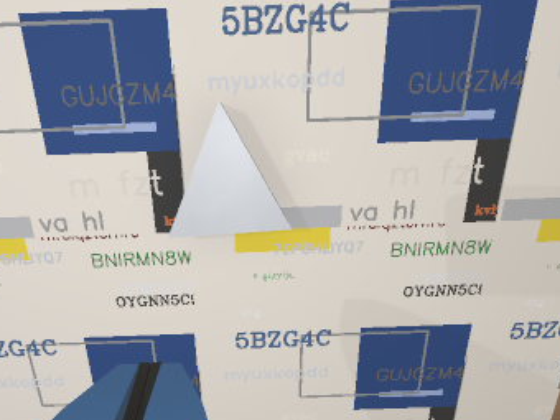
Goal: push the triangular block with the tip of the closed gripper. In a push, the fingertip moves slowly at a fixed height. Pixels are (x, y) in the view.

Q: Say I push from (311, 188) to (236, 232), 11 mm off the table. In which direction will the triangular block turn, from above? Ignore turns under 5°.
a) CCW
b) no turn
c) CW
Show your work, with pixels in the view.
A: In the view, it goes mostly left.
The center of mass is at (227, 187).
The push's line passes below the center of mass.
Pushing left, below the center of mass, turns it clockwise.
Answer: c
